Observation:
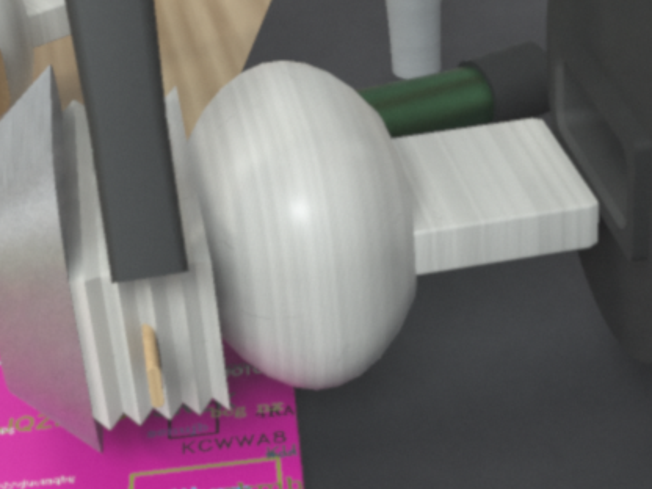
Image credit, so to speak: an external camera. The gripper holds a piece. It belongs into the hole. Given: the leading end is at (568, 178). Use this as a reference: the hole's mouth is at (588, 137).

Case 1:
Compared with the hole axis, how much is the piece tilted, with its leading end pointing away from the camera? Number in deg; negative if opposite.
2
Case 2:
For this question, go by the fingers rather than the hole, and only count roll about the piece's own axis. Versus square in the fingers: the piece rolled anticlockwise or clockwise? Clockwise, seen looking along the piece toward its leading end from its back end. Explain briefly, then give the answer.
Across its leading end, its midline runs from (567, 198) to (568, 158)
Square in the fingers, that would run from (571, 201) to (564, 155)
So it's rolled about 29° clockwise
Answer: Clockwise
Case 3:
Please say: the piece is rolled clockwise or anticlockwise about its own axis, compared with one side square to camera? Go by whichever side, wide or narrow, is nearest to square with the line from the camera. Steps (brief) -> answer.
Across its leading end, its midline runs from (567, 198) to (568, 158)
Square to the camera, that would run from (571, 201) to (564, 155)
So it's rolled about 31° clockwise
Answer: Clockwise
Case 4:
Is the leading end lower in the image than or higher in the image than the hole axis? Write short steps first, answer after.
Leading end at (568, 178), hole at (588, 137)
Gap along the axis ≈ 0.6 mm
Pushed straight in, it lands at (571, 178)
Its miss has a component of 37.7 px toward the bottom of the picture
Scale that way ≈ 6.29 px/mm
Offset = 37.7 / 6.29 = 6.0 mm
Answer: Lower
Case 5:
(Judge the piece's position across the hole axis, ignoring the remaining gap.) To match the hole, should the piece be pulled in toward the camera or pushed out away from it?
Pulled in
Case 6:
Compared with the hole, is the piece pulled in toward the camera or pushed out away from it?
Pushed out
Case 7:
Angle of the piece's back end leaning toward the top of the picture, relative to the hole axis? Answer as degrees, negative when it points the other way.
-1
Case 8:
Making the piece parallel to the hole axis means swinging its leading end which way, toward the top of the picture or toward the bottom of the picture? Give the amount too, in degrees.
1° down
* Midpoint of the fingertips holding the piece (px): (150, 263)
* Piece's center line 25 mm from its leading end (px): (419, 201)
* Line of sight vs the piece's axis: 74°
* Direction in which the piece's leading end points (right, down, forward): [0.98, -0.14, 0.14]
